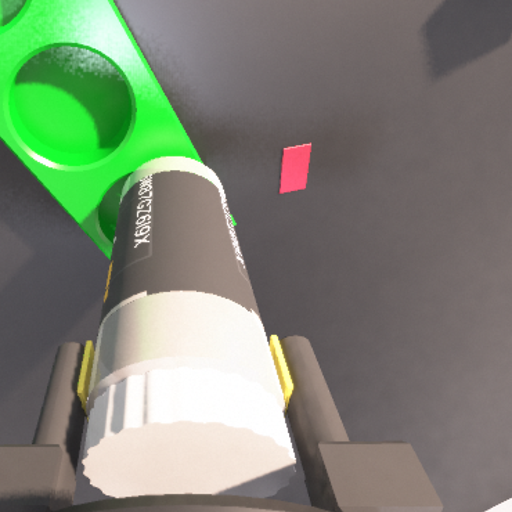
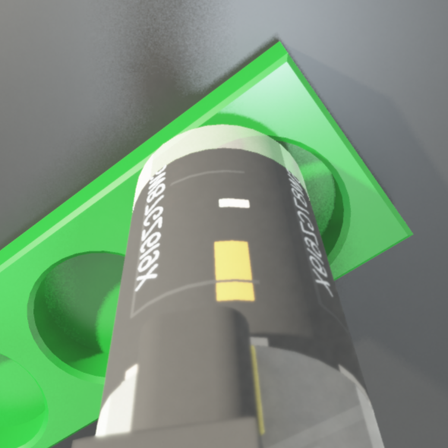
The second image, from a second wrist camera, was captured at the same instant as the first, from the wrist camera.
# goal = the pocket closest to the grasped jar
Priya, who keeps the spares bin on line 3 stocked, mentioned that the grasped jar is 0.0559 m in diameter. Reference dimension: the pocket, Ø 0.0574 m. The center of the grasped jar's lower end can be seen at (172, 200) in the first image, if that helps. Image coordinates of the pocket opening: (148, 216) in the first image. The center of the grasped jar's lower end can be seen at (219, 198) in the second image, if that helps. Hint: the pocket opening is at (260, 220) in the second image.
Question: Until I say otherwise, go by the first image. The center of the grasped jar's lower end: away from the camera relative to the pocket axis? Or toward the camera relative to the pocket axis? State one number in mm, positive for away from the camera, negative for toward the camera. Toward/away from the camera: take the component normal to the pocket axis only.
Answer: -9.1
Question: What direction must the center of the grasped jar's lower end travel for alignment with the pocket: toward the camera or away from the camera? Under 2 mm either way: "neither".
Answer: Away
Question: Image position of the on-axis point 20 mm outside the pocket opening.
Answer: (153, 237)
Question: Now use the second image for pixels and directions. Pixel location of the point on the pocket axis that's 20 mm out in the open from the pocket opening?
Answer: (265, 246)
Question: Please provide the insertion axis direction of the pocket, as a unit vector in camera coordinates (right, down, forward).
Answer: [0.07, -0.40, 0.92]
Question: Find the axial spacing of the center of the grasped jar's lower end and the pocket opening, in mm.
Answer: 6.2
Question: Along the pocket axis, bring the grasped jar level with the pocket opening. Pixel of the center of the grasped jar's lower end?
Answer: (219, 191)
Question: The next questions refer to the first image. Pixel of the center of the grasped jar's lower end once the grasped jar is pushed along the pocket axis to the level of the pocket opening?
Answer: (169, 195)
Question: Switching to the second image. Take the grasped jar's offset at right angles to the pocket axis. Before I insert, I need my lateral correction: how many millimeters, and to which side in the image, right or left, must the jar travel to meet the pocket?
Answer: 13.3 mm, right
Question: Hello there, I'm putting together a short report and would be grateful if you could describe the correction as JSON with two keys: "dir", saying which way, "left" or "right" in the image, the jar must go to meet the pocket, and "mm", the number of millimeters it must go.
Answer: {"dir": "right", "mm": 13.3}
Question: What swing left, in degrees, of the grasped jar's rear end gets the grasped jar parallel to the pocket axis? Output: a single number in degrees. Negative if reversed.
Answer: +1
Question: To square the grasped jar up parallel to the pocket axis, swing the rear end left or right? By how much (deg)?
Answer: 1° left
